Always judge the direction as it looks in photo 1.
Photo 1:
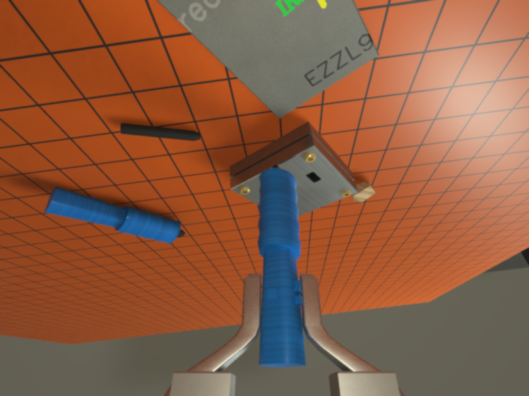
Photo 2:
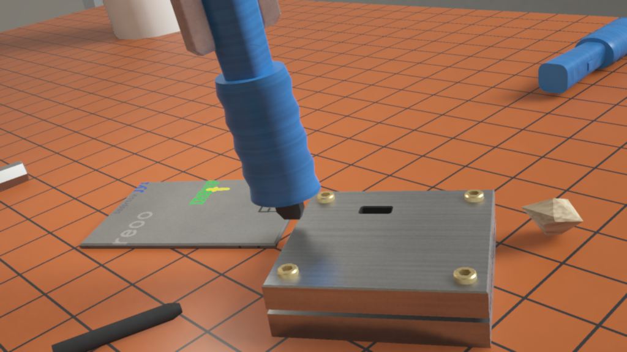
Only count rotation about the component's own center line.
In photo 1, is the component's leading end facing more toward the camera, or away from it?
Away
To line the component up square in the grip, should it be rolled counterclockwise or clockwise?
Clockwise
